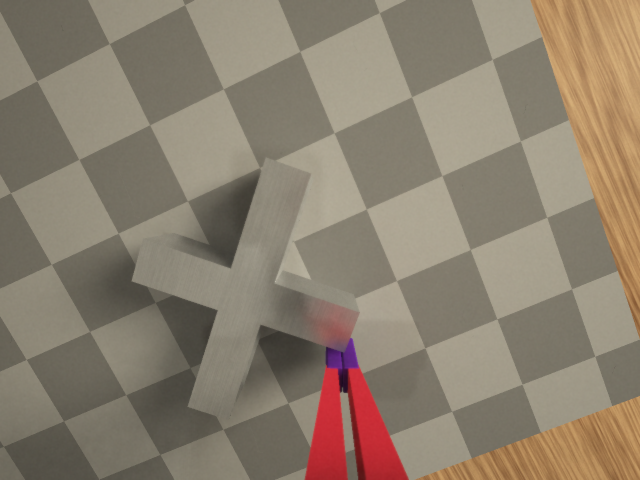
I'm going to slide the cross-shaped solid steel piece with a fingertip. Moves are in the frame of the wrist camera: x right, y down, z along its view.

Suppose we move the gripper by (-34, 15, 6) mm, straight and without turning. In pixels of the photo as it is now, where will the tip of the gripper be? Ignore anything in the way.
(280, 369)

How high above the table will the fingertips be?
7 mm

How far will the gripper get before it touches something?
All the way
